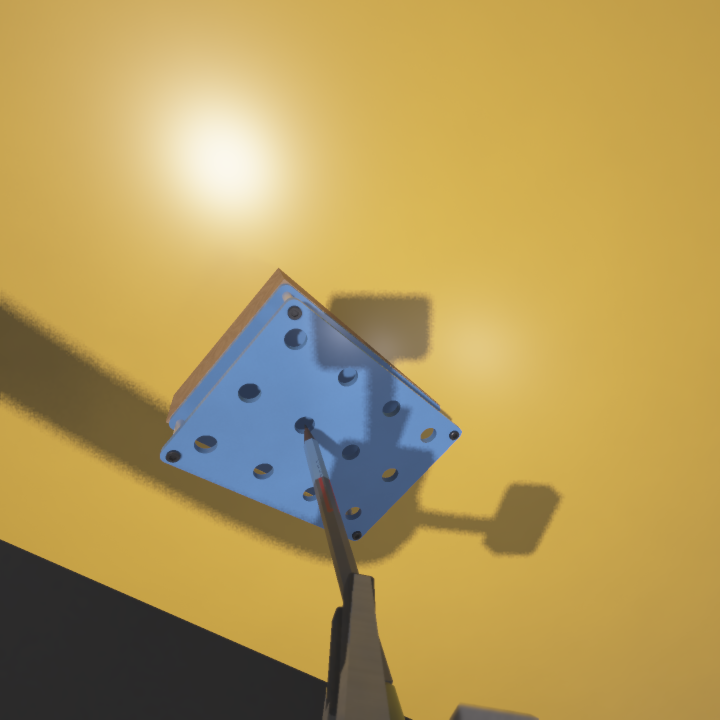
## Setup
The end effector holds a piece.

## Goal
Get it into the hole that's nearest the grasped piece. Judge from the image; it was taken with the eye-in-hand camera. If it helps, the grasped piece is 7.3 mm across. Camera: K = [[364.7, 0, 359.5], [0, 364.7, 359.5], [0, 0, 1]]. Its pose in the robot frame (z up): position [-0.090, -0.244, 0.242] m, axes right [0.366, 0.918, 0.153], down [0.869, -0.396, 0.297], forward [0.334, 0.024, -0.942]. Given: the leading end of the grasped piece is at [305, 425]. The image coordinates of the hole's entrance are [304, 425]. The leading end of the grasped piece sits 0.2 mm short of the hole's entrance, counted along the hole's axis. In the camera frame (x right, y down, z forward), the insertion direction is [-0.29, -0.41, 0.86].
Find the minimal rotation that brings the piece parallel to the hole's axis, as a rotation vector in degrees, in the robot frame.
[0, 0, 0]
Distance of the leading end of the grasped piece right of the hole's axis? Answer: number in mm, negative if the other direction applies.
0.2
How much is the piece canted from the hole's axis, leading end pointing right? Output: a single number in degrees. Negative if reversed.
0
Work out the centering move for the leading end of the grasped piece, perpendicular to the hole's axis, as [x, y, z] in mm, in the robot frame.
[0.2, -0.2, 0.0]
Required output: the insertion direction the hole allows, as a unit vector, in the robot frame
[-0.18, -0.09, -0.98]
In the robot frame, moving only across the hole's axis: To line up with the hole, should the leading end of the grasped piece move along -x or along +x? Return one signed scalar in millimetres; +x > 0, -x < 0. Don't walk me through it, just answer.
0.2
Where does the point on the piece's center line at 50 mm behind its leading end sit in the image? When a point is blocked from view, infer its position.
[324, 494]
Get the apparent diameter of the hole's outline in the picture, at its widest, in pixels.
21 px
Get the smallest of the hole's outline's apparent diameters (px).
17 px
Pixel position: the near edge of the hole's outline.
[302, 417]
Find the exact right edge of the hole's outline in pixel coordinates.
[314, 422]
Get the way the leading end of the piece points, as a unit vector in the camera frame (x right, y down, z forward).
[-0.29, -0.41, 0.86]
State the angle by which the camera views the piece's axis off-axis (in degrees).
36 degrees
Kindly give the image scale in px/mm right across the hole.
1.9
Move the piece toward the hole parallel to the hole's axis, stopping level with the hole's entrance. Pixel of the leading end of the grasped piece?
[305, 424]
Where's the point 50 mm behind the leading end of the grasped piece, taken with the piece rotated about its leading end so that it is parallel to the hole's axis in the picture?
[325, 494]
